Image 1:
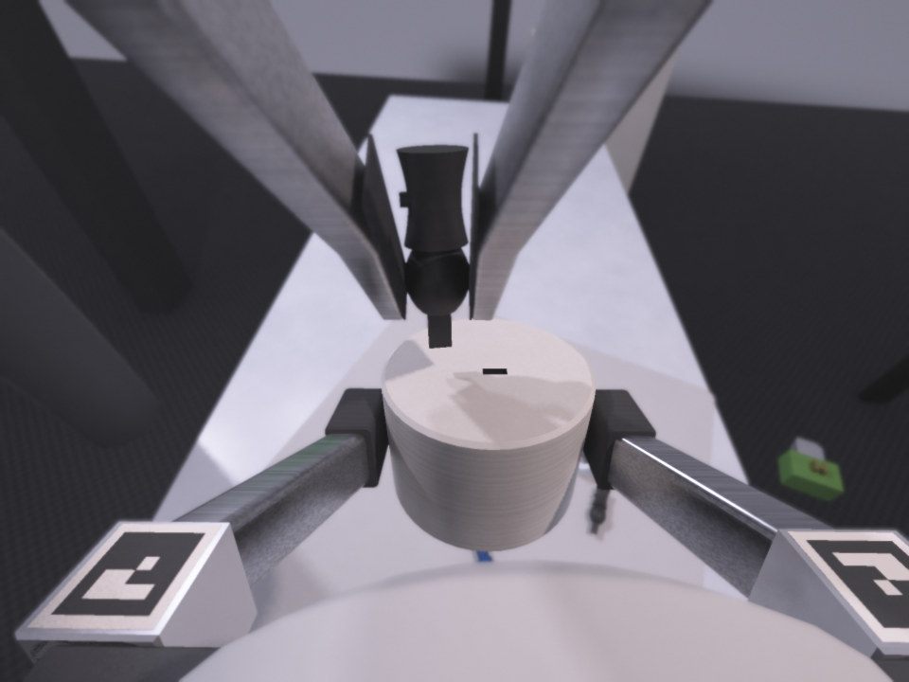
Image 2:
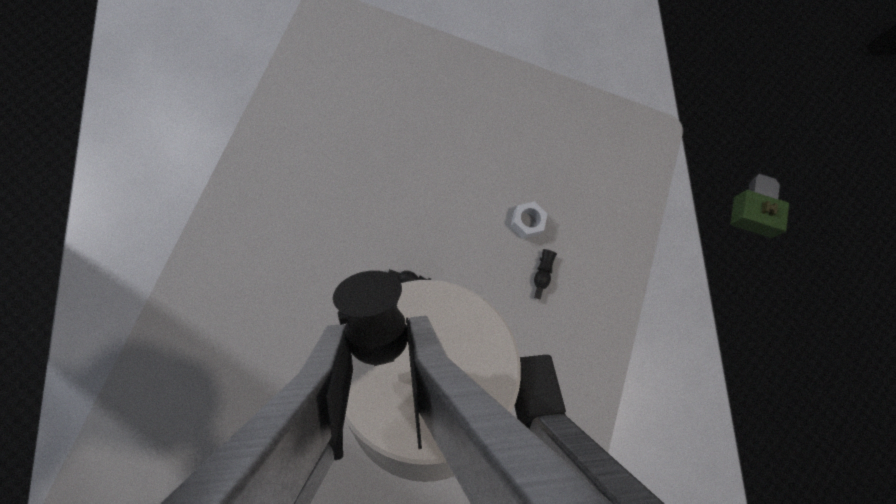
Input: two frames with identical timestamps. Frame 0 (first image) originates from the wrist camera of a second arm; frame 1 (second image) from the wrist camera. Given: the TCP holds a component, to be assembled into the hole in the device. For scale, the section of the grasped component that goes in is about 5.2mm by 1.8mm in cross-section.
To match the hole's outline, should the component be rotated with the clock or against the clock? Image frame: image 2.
with
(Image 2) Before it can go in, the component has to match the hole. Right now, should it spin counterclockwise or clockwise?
clockwise
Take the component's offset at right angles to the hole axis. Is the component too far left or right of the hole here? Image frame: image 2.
left
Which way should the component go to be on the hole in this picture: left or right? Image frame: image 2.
right
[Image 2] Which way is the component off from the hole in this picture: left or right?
left
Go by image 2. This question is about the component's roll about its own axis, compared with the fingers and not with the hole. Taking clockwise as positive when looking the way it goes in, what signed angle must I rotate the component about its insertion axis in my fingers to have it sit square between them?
8°
